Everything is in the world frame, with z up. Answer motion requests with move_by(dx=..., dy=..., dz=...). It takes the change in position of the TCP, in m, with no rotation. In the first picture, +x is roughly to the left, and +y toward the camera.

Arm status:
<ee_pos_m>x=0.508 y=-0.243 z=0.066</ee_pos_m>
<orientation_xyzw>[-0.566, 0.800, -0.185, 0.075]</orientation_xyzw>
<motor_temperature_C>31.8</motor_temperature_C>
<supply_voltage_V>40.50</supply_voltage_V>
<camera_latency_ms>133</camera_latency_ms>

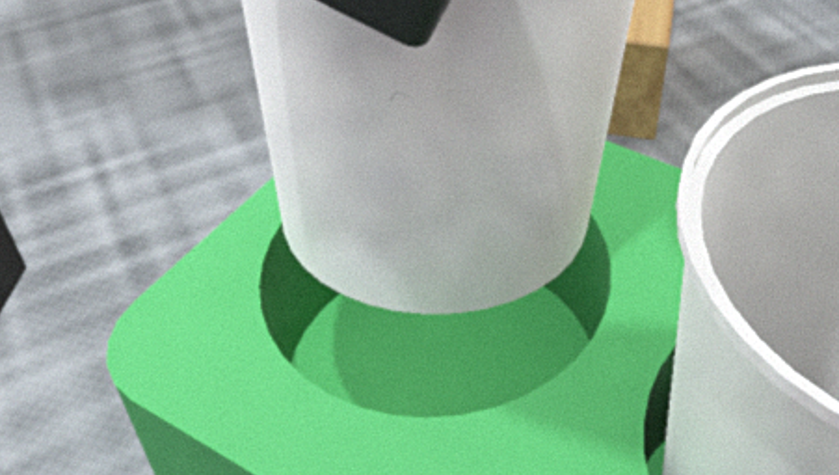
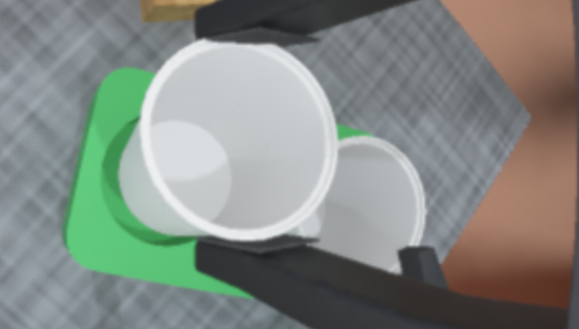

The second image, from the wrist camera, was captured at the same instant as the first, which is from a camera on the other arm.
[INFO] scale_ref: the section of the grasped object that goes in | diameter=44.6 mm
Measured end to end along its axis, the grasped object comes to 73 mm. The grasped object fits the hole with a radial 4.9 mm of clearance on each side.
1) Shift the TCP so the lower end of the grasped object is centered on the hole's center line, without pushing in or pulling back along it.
move_by(dx=0.000, dy=0.000, dz=0.000)
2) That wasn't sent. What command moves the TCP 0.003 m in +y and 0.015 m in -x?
move_by(dx=-0.015, dy=0.003, dz=0.000)
